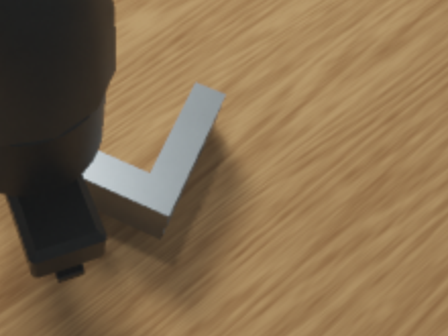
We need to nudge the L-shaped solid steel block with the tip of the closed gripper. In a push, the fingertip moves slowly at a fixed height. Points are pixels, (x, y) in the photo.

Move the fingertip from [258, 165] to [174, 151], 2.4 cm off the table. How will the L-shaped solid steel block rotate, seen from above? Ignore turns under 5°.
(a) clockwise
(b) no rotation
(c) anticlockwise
c
